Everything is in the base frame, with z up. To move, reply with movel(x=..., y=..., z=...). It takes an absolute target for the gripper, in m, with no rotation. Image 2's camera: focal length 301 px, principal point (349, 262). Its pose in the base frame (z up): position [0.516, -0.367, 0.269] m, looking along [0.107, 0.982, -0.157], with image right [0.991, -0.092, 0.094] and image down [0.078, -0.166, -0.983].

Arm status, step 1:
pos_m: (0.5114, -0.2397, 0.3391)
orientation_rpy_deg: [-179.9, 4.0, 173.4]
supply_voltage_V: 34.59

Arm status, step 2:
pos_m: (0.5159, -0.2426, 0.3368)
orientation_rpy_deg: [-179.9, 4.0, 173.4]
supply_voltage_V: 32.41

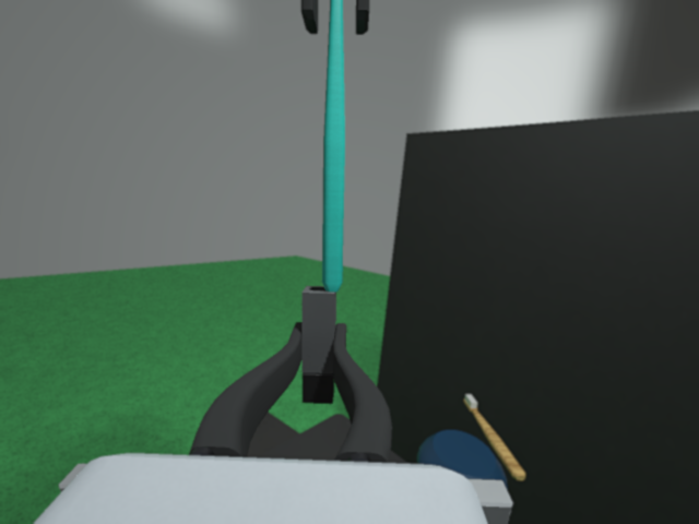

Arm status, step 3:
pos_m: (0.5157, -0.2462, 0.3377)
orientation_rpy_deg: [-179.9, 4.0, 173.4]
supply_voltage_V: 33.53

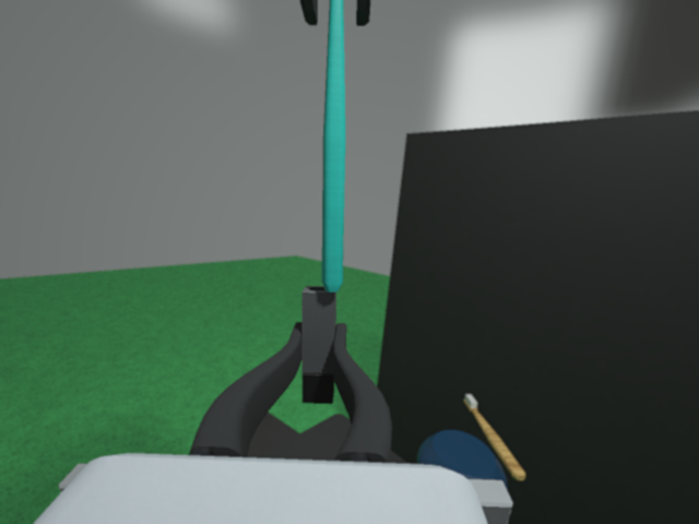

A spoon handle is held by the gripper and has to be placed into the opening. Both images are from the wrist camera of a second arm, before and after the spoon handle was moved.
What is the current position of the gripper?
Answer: (0.5157, -0.2462, 0.3377)
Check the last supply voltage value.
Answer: 33.53 V
